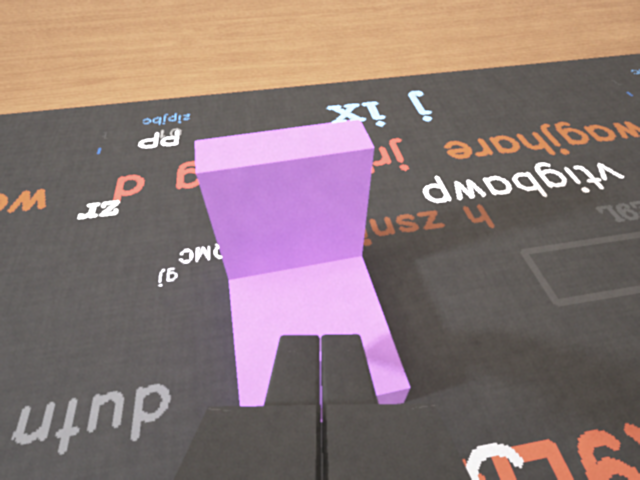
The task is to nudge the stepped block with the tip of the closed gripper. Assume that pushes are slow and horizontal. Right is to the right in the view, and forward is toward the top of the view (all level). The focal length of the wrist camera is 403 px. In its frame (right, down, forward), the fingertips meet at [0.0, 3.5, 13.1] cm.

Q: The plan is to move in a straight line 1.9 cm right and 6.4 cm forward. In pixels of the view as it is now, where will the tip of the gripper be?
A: [365, 207]

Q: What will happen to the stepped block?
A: It slides, and turns counterclockwise by about 20° (seen from above).
